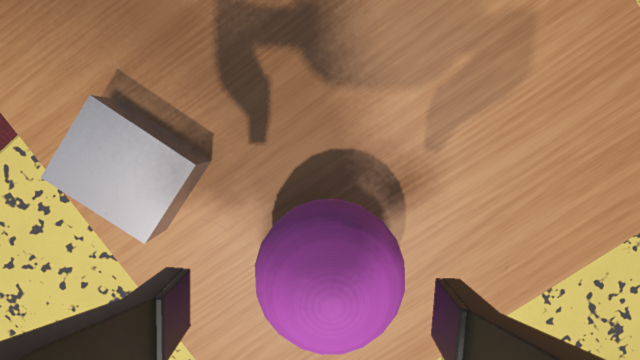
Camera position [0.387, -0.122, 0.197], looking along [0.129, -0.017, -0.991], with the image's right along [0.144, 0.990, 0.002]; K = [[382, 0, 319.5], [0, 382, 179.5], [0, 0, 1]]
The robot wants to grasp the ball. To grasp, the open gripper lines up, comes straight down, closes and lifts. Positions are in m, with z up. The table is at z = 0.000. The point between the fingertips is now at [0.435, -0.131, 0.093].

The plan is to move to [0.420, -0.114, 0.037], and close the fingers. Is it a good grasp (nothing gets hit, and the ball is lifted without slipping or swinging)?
No.

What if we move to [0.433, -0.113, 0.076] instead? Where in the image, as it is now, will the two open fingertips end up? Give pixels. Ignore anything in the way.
[261, 261] and [470, 269]

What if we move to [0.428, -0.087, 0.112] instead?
[343, 279] and [639, 291]

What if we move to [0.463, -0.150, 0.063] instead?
[180, 341] and [366, 348]
